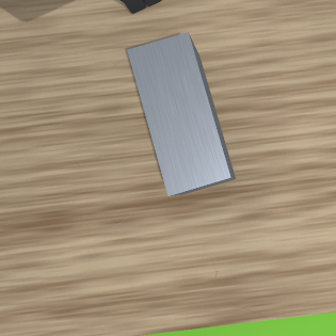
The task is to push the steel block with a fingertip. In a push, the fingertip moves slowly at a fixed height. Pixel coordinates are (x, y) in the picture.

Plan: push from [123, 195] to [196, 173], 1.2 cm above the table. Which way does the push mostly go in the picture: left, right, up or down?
right

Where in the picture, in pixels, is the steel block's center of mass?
[185, 119]

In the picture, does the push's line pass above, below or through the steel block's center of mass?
Below it

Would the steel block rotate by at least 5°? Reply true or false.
true
